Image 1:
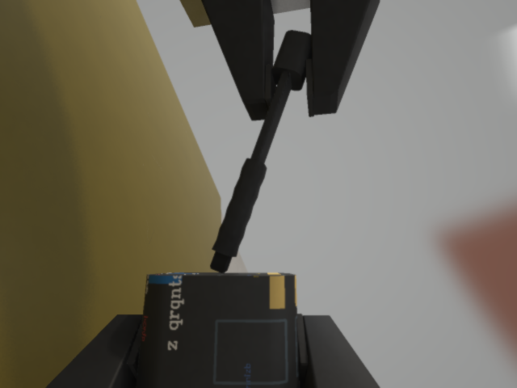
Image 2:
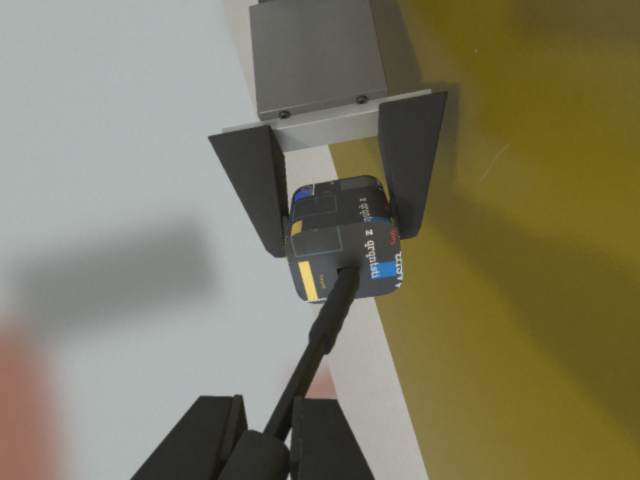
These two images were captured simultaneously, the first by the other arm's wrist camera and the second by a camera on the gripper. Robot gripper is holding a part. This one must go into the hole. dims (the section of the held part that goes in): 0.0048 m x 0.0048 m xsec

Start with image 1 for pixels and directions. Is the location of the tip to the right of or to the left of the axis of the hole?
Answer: left
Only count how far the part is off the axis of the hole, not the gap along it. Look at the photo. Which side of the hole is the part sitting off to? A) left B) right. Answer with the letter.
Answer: A
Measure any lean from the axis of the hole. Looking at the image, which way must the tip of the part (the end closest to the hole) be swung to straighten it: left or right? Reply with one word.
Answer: right
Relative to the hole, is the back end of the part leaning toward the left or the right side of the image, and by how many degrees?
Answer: Toward the right side, 18 degrees
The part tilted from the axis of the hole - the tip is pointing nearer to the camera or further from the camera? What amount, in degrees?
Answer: 8° further
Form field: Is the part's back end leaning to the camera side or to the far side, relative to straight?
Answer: The back end leans 8° to the camera side.
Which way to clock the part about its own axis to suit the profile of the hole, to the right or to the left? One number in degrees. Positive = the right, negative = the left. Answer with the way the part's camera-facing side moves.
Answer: 9
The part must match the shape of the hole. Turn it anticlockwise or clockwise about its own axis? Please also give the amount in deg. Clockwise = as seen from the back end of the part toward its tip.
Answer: 9° anticlockwise
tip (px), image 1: [218, 270]
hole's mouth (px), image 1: [230, 273]
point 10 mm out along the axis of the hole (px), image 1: [230, 242]
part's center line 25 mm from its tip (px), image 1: [243, 199]
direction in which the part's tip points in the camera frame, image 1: [-0.33, 0.93, -0.13]
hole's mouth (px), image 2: [344, 272]
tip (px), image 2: [354, 271]
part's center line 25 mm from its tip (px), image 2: [333, 314]
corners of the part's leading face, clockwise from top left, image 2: [349, 265], [359, 267], [358, 276], [348, 274]
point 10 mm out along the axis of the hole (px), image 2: [345, 290]
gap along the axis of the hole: 0.9 mm
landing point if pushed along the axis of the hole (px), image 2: [353, 269]
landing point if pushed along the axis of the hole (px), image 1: [217, 273]
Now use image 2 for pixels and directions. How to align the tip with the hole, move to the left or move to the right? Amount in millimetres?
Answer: 3.8 mm left
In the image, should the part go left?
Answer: Yes
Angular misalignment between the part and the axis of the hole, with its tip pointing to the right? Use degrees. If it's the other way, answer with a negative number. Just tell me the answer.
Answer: 20
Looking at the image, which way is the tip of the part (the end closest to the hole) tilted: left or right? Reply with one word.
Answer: right
